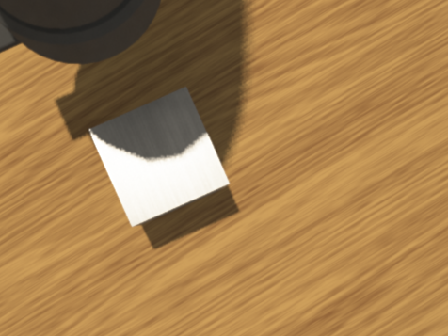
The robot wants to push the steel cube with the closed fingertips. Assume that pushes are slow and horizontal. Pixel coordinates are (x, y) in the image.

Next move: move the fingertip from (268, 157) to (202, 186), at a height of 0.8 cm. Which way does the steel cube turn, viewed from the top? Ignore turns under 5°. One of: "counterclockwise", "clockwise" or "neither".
clockwise
